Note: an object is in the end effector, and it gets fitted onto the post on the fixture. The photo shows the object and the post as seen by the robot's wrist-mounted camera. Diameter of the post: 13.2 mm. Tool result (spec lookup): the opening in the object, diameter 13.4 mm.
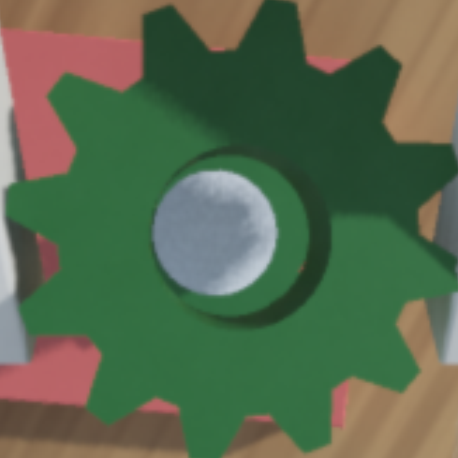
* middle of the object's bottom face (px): (230, 236)
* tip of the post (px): (214, 233)
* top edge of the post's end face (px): (214, 170)
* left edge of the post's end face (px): (153, 233)
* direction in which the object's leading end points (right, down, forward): [-0.08, -0.16, 0.98]
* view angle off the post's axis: 1 degree
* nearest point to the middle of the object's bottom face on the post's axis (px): (209, 236)
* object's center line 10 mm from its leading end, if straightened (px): (229, 239)
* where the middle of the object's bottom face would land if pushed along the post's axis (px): (231, 233)
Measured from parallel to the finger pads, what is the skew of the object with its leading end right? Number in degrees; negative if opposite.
-5
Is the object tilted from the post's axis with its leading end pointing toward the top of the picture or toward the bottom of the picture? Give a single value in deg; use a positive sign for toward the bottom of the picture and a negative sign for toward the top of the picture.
0
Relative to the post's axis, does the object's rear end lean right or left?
right
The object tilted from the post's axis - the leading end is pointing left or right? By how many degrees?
left, 5 degrees
